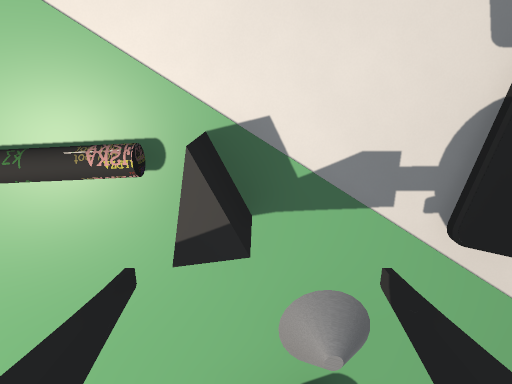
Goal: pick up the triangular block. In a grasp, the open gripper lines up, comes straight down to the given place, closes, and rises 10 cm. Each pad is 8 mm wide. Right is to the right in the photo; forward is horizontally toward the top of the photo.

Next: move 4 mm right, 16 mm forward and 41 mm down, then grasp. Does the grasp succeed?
Yes.

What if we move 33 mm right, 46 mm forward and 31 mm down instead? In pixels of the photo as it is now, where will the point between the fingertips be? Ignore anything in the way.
(339, 136)

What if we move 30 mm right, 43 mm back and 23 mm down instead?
(320, 327)

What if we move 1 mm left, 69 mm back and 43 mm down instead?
(256, 340)

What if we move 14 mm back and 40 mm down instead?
(257, 255)
